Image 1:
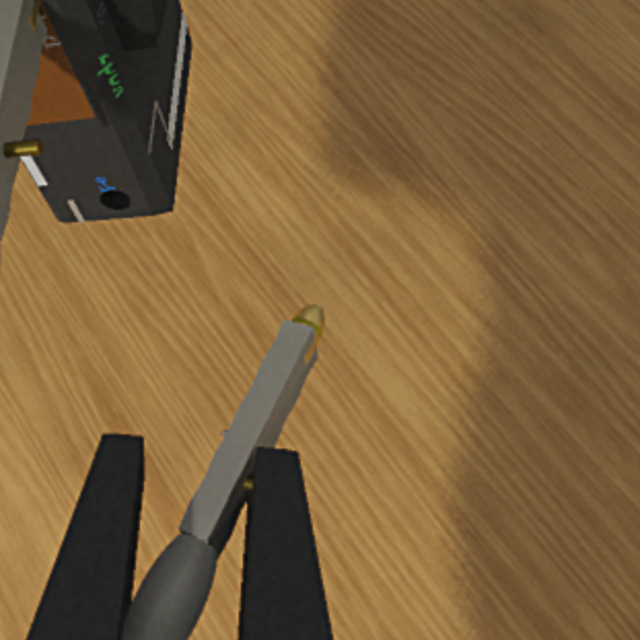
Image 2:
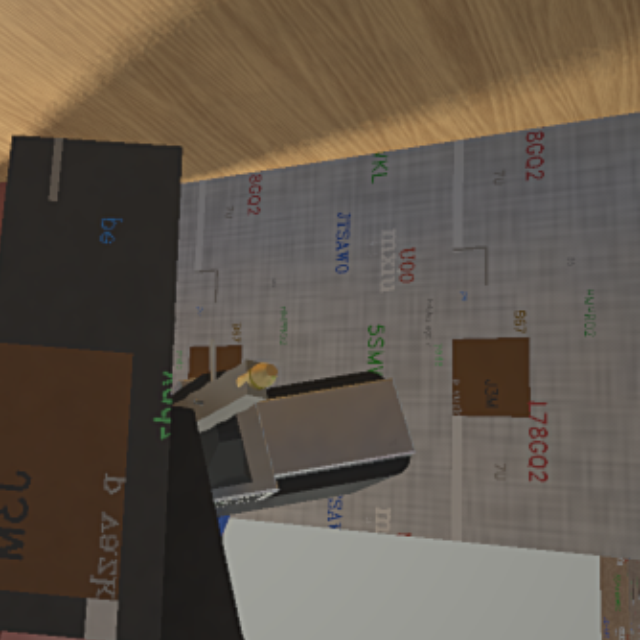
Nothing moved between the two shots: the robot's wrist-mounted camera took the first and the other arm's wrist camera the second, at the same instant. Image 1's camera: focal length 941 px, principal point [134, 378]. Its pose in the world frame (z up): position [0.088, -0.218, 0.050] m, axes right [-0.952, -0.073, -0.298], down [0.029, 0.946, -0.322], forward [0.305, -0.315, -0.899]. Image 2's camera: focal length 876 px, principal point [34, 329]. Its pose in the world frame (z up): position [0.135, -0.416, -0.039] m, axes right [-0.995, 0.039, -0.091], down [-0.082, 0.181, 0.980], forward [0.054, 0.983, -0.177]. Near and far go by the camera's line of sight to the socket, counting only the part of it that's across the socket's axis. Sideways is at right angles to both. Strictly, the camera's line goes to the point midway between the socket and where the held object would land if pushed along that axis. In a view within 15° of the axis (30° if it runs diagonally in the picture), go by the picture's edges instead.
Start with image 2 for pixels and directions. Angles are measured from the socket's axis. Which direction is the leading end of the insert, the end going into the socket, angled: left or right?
right

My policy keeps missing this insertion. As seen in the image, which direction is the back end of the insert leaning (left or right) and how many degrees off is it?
Left, 16 degrees

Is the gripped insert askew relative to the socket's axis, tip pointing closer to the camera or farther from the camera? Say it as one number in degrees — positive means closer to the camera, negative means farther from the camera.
-14

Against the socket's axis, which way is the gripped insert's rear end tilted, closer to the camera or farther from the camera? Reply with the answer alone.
closer
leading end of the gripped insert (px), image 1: [315, 309]
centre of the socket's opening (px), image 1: [115, 200]
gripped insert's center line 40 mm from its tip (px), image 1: [177, 585]
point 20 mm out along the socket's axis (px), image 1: [98, 316]
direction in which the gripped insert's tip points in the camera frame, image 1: [0.46, -0.80, 0.39]
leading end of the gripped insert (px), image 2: [271, 370]
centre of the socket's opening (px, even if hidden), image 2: [101, 309]
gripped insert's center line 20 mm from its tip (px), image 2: [212, 403]
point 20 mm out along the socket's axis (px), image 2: [95, 348]
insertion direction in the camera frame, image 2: [-0.03, -0.31, -0.95]
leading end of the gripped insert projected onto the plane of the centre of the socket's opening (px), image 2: [304, 332]
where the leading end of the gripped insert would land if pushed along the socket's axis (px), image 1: [320, 177]
